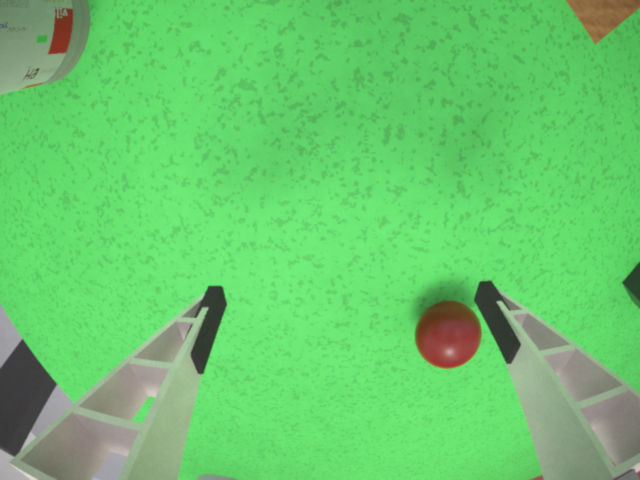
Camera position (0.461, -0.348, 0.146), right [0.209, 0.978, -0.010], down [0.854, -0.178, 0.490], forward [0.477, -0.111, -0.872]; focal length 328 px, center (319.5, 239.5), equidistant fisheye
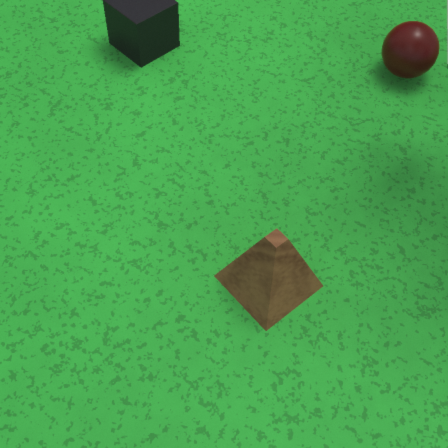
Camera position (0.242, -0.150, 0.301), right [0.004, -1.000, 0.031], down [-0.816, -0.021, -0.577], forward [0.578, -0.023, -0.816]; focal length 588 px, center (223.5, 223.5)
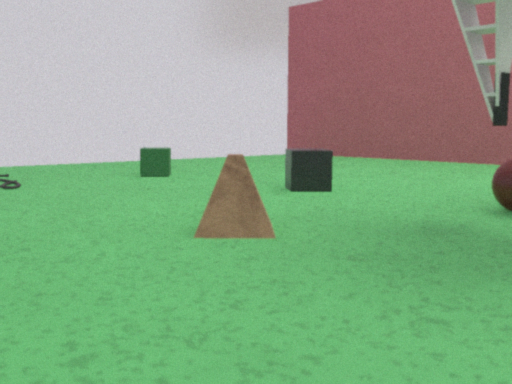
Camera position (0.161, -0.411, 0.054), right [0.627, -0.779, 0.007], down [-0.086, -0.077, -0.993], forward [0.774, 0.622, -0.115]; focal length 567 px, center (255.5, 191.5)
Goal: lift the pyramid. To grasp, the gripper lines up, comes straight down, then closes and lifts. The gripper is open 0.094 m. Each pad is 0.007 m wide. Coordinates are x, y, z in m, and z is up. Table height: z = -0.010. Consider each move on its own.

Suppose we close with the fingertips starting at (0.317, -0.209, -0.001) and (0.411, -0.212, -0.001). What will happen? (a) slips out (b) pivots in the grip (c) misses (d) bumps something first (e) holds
d

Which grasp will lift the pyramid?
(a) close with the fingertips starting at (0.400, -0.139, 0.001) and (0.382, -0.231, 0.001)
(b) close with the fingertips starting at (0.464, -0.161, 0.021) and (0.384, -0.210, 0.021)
(b)

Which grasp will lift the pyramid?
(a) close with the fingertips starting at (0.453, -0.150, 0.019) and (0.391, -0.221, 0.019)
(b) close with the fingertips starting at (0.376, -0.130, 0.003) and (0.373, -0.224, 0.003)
(a)
